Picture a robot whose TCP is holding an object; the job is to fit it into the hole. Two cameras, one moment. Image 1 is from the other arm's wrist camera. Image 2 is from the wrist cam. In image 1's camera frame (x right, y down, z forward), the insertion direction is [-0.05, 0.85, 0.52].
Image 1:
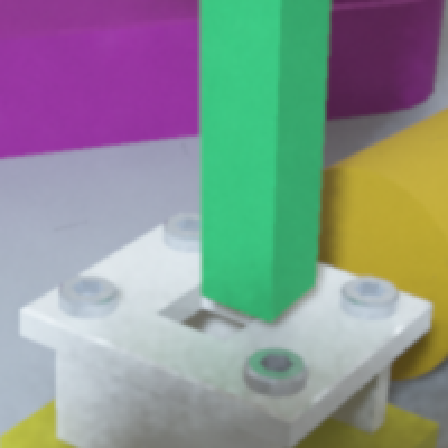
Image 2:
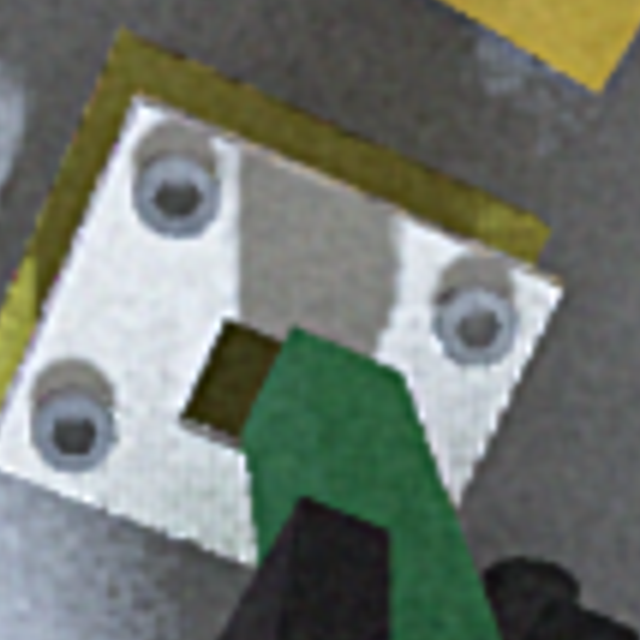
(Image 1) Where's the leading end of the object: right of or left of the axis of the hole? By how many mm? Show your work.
Tip at (258, 294), hole at (214, 310)
Gap along the axis ≈ 2.6 mm
Pushed straight in, it lands at (257, 314)
Its miss has a component of 43.0 px right
Scale that way ≈ 8.75 px/mm
Offset = 43.0 / 8.75 = 4.9 mm
Final answer: right, 4.9 mm

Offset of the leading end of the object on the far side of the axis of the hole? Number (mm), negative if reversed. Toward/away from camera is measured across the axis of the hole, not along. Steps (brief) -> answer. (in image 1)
Image 1: tip at (258, 294), hole at (214, 310)
Image 2: tip at (321, 398), hole at (256, 395)
Let g be the gap along the axis, d the offset away from image 1's camera, and s the offset to the right in image 1
s ≈ 4.9 mm
In image 1 it looks 2.0 mm out along the axis: 0.86 g + 0.51 d - 0.01 s = 2.0
In image 2 it looks 1.6 mm out along the axis: 0.29 g - 0.95 d + 0.1 s = 1.6
Solving: g = 2.6 mm, d = -0.4 mm
Final answer: -0.4

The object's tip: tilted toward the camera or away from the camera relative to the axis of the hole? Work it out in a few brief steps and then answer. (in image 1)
Tip at (258, 294)
30 mm back along its center line: (264, 48)
If it were straight, that would be at (274, 42)
The difference has a component of 5.6 px toward the camera
At about 3.51 px/mm, that's 5.6 / 3.51 = 1.6 mm
Its tail end leans asin(1.6 / 30) = 3° that way, so its tip points away from the camera
Final answer: away
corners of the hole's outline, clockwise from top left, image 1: (155, 313), (203, 280), (272, 306), (225, 341)
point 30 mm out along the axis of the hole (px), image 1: (226, 62)
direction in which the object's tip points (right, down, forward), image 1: [-0.01, 0.82, 0.57]
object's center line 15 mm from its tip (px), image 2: (338, 469)
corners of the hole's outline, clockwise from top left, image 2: (224, 316), (337, 363), (286, 471), (174, 426)
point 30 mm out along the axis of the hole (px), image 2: (290, 524)
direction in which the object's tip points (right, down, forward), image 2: [-0.11, -0.34, 0.94]
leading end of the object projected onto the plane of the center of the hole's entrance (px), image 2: (318, 389)

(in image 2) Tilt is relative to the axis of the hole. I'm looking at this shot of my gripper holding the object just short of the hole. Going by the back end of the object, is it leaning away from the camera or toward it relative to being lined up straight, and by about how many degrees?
Away from the camera, 3°

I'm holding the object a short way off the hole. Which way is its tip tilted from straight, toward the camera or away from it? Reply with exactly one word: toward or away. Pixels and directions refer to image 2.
toward
